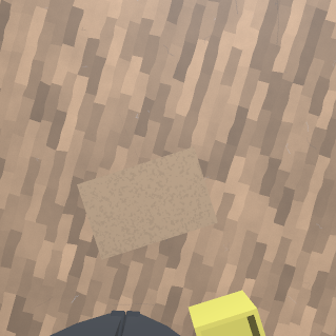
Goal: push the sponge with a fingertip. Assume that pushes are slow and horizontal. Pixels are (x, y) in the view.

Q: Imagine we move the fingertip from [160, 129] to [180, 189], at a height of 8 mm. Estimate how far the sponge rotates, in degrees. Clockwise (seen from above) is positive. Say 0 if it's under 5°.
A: 32
